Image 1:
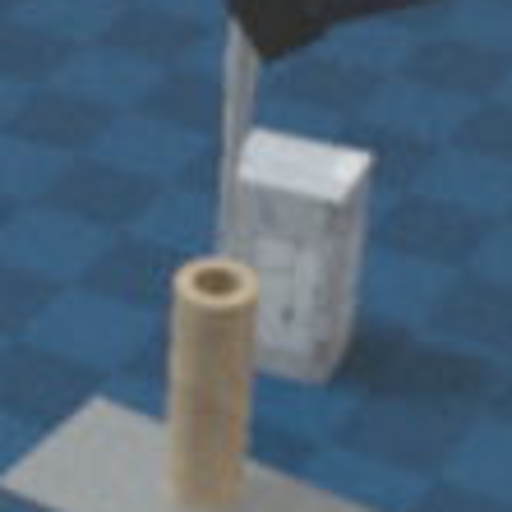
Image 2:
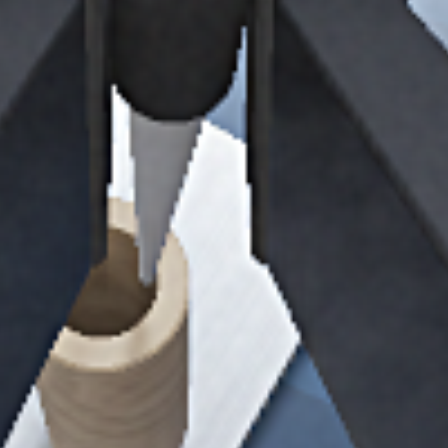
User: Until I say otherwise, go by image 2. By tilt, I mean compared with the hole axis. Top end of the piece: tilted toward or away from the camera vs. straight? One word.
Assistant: toward
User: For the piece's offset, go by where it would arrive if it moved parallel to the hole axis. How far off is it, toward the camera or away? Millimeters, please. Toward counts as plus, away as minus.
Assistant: +2 mm
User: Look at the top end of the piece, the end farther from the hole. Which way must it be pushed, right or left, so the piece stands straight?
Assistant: Left
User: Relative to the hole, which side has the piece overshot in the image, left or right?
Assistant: Right
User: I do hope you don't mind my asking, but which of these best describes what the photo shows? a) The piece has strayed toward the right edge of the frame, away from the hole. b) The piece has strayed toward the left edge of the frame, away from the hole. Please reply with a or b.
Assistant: a
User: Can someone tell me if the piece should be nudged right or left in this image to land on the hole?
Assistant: It should be nudged left.
